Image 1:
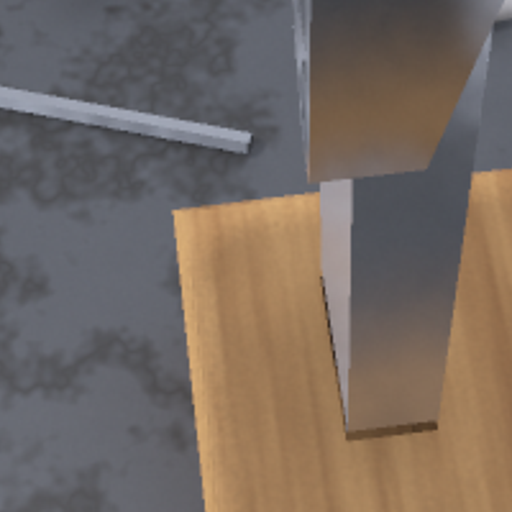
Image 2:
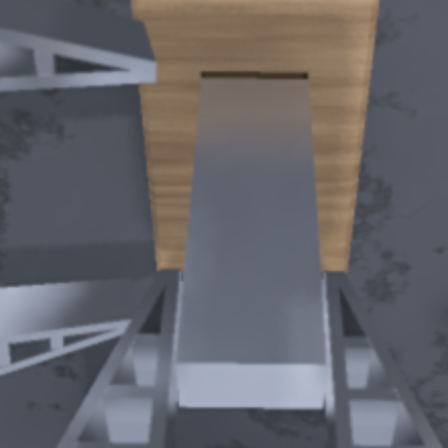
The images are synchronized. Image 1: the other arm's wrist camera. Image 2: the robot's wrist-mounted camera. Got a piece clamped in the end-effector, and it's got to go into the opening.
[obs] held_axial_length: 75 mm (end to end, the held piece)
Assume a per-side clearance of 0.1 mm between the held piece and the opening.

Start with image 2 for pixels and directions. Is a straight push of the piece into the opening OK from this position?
Yes. It's lined up and straight, so guide it straight in.
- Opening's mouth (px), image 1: (377, 350)
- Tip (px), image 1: (378, 341)
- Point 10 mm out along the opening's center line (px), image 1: (379, 312)
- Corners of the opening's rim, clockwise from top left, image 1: (320, 276), (406, 265), (438, 430), (346, 441)
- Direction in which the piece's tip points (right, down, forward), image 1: [0.05, 0.50, 0.87]
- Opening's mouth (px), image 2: (254, 93)
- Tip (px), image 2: (254, 100)
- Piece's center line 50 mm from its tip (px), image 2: (252, 268)
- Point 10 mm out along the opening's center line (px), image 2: (254, 121)
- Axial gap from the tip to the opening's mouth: 2 mm
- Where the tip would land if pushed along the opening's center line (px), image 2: (254, 94)
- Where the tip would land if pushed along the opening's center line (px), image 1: (377, 350)
